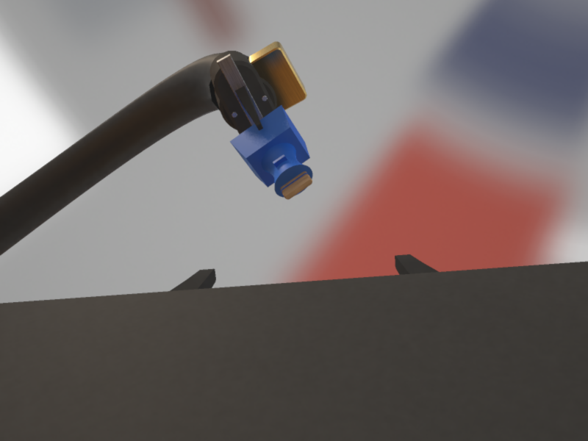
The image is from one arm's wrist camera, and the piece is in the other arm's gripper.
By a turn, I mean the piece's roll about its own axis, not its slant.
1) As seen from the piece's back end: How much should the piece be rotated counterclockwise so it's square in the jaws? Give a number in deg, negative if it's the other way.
6
